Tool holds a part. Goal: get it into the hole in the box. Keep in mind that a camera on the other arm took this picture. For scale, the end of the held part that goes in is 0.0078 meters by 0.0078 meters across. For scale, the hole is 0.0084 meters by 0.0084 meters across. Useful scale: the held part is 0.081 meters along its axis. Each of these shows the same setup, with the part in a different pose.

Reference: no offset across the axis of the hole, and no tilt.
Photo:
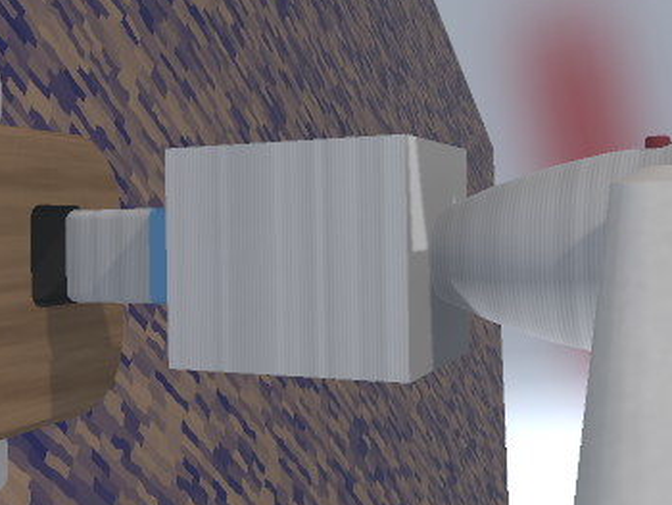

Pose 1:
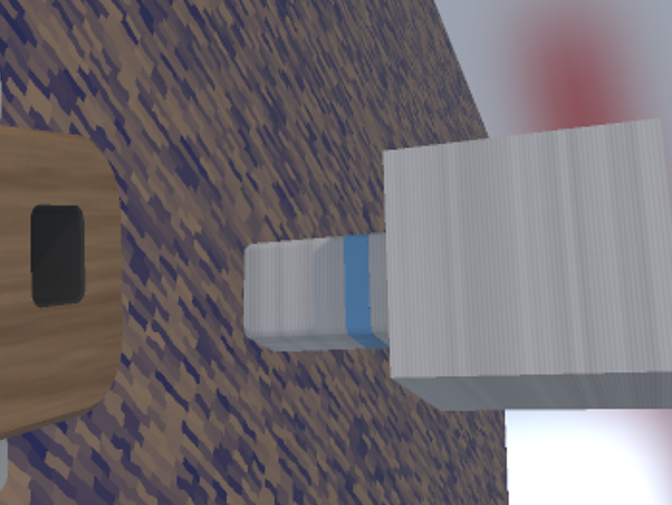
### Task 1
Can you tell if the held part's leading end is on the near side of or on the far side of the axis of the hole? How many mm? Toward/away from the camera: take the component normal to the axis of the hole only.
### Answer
3 mm to the far side

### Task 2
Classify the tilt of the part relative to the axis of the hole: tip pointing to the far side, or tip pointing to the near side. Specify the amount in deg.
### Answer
4 deg to the near side

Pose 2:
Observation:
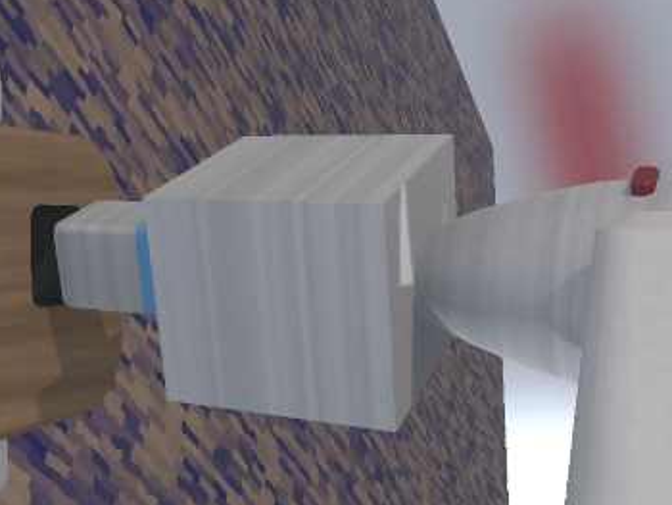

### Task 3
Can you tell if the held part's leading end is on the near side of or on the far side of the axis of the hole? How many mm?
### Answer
0 mm

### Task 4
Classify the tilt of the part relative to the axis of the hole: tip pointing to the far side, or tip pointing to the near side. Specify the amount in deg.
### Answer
1 deg to the far side

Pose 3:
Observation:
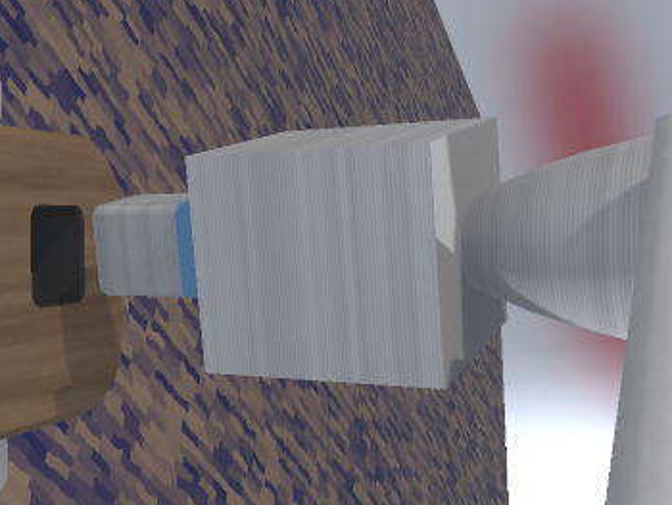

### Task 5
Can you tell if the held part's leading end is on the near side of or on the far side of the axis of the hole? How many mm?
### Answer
1 mm to the far side

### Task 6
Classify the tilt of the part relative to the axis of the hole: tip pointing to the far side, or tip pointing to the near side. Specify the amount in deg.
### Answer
2 deg to the far side

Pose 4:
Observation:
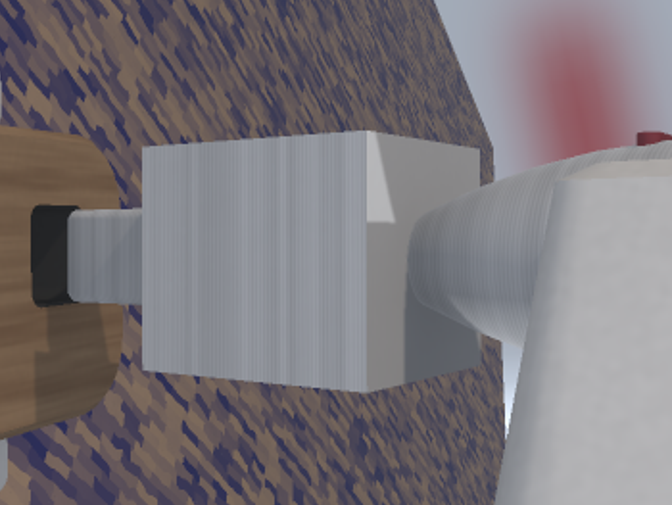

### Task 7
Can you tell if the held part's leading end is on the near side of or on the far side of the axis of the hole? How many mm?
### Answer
0 mm

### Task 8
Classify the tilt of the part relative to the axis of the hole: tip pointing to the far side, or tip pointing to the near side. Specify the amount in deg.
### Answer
10 deg to the far side

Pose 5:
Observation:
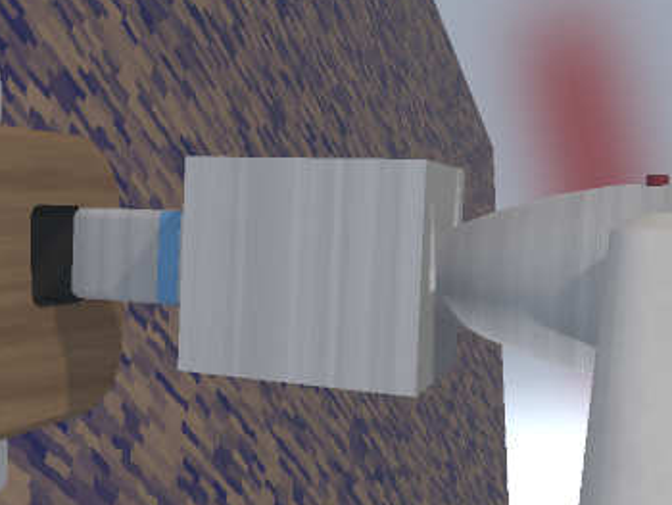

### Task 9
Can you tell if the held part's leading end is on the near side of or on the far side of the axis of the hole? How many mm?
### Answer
2 mm to the far side

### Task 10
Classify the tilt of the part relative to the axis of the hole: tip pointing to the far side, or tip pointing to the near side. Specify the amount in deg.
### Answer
4 deg to the near side

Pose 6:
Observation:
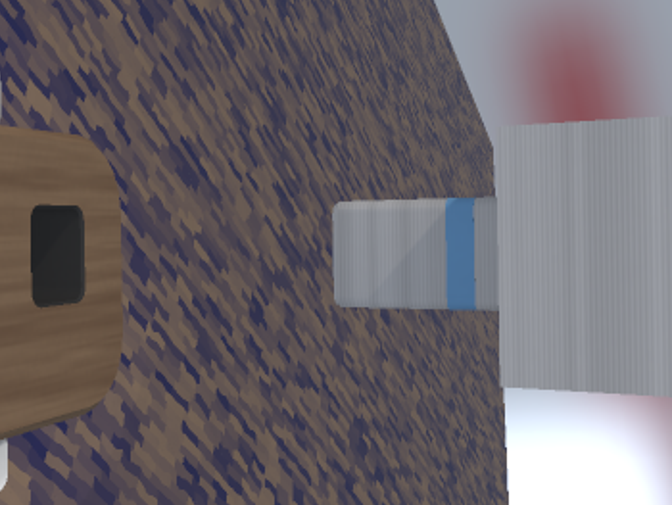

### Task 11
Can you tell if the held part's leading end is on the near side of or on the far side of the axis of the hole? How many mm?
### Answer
0 mm

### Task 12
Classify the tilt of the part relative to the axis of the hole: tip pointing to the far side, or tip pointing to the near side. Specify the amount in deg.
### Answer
0 deg

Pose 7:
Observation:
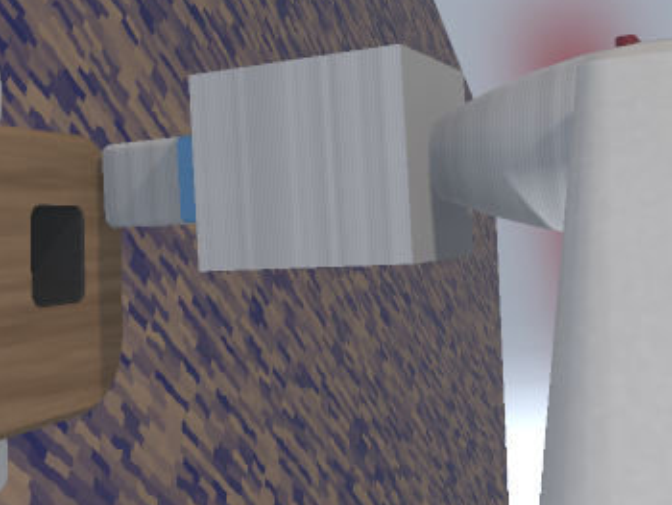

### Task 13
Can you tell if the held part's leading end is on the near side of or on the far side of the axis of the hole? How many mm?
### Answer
10 mm to the far side

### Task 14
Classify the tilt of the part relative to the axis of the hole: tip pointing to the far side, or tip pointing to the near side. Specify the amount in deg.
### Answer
2 deg to the far side
